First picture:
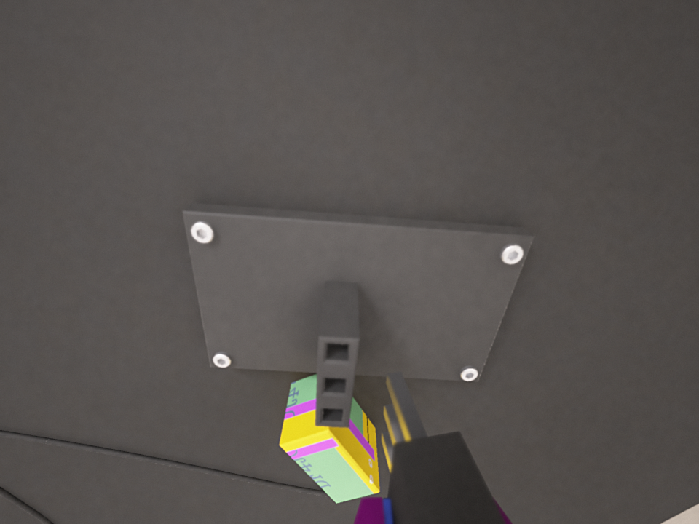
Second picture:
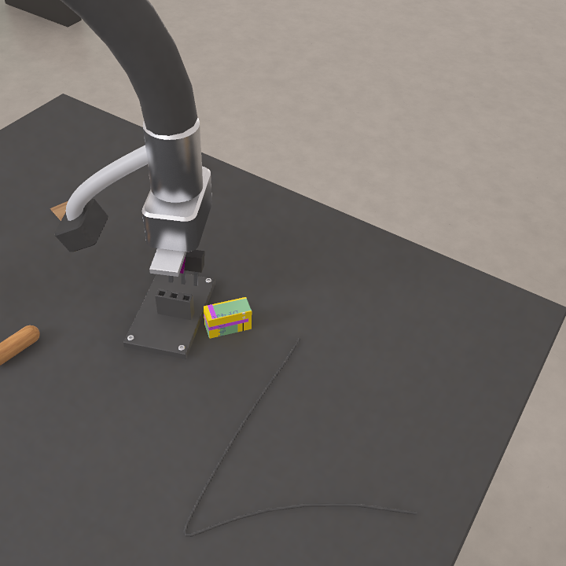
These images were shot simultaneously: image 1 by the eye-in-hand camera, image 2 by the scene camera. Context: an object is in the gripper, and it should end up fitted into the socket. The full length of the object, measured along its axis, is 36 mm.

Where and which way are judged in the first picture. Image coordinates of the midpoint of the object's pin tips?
(390, 408)

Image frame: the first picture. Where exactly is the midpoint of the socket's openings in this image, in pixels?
(335, 387)

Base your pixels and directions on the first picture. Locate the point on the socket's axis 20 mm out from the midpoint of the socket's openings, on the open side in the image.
(331, 465)

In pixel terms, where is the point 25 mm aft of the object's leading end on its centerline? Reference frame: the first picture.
(426, 517)

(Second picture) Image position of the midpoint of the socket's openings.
(174, 295)

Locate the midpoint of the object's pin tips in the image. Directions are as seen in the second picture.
(183, 283)

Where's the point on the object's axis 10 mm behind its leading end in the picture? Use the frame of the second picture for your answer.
(183, 274)

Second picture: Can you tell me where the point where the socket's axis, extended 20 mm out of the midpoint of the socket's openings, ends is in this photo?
(172, 280)

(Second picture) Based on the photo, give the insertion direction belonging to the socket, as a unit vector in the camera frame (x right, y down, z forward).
[-0.04, 0.69, 0.72]

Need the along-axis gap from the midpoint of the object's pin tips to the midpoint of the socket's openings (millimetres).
2.0 mm

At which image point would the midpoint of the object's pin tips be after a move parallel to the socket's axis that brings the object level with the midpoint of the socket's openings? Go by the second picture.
(183, 284)

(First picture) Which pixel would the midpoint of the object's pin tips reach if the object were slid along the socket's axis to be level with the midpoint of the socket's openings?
(389, 401)

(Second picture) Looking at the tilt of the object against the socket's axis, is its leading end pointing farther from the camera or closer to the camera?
Closer

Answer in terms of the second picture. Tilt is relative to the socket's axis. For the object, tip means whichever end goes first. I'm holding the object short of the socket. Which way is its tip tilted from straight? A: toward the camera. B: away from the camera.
A

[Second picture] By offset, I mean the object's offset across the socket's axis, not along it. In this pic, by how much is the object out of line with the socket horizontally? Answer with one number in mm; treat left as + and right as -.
-9.9 mm

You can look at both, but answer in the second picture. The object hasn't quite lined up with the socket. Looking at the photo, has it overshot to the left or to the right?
It has overshot to the right.

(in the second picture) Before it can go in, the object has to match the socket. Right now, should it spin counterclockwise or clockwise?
clockwise

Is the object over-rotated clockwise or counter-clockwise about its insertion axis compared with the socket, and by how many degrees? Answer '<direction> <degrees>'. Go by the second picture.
counter-clockwise 4.4

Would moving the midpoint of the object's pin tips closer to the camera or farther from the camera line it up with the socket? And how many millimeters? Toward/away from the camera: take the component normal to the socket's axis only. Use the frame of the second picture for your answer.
Closer, 12.4 mm

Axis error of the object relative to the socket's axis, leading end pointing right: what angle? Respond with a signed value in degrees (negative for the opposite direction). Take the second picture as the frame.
-4.2
